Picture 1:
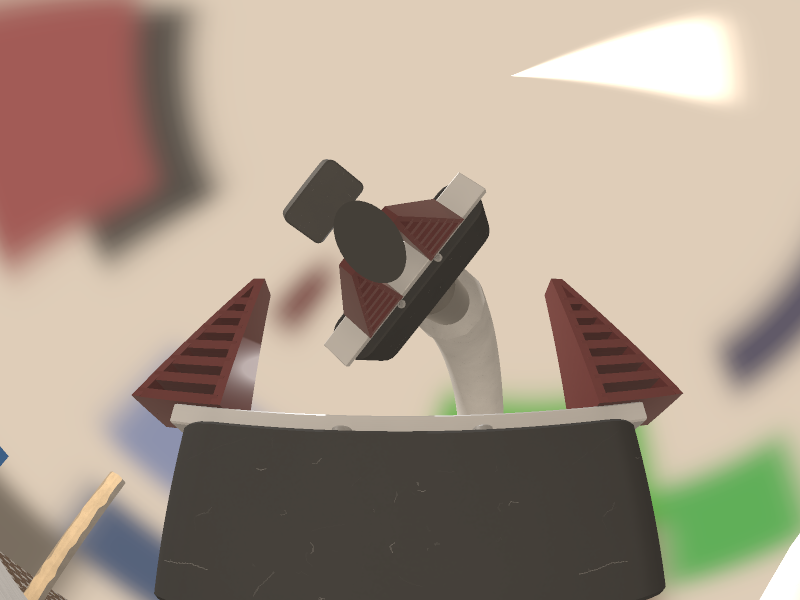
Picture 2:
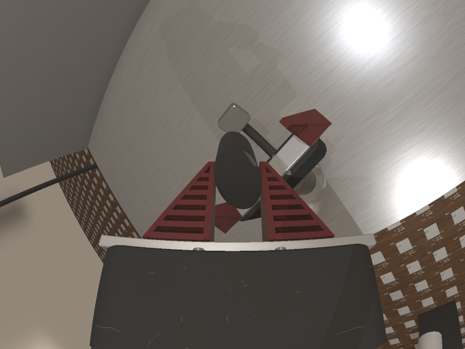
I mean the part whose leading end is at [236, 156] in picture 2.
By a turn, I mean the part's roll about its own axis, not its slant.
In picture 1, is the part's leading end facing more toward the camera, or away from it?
toward
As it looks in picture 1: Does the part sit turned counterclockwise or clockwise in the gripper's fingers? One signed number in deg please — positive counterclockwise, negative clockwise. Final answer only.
-17
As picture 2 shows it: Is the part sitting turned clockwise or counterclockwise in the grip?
counterclockwise
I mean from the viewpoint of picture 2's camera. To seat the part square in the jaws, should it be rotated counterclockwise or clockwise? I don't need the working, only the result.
clockwise
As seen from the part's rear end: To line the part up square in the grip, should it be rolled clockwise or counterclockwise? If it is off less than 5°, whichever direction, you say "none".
clockwise
